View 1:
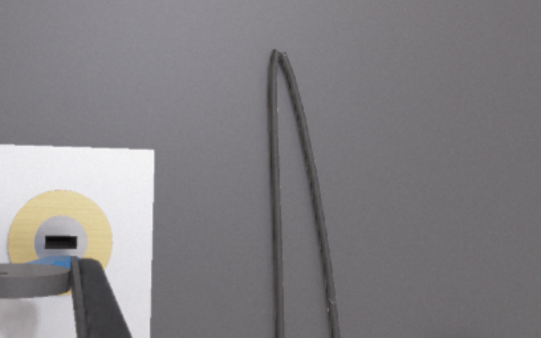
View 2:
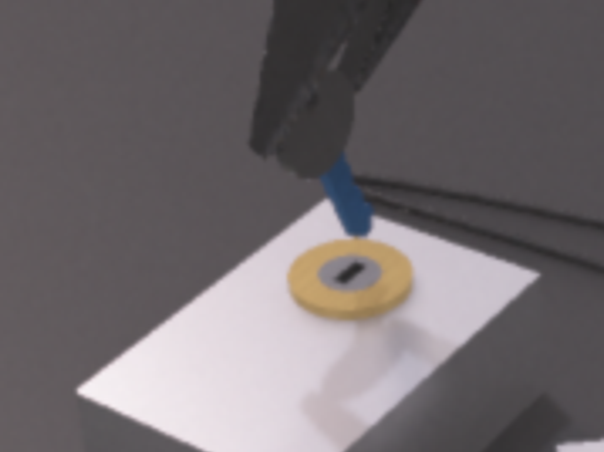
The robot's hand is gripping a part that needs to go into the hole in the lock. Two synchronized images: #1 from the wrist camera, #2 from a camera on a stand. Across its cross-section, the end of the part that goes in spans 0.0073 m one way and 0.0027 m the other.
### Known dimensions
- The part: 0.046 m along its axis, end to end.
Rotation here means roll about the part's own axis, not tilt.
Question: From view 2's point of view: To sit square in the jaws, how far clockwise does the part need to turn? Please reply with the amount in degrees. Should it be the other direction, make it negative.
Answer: 0
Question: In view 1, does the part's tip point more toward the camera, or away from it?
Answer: Away
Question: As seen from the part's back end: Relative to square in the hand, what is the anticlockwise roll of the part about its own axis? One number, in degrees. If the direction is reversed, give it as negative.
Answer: 0
